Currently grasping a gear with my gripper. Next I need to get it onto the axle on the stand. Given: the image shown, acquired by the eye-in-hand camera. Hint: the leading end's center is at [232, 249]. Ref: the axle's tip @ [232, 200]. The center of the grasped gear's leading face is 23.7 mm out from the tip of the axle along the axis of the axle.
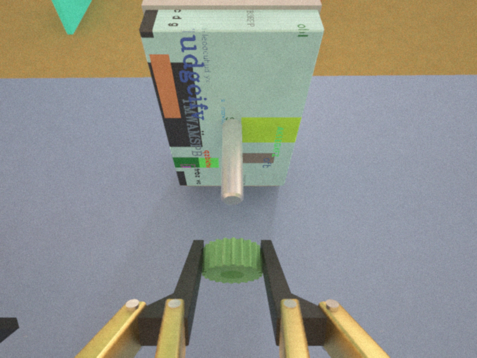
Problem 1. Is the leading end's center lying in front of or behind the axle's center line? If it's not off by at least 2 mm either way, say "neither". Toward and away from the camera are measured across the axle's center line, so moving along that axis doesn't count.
behind

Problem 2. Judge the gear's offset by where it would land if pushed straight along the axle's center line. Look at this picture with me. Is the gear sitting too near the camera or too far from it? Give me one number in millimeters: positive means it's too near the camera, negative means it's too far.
-12.1 mm
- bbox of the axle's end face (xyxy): [223, 195, 240, 205]
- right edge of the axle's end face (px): [241, 200]
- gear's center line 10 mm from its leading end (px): [232, 267]
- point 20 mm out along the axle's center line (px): [232, 233]
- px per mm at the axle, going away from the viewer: 0.9
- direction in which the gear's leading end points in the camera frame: [0.01, -0.82, 0.57]
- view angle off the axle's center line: 59 deg
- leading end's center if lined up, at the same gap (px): [232, 240]
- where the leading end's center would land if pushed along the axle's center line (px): [232, 211]
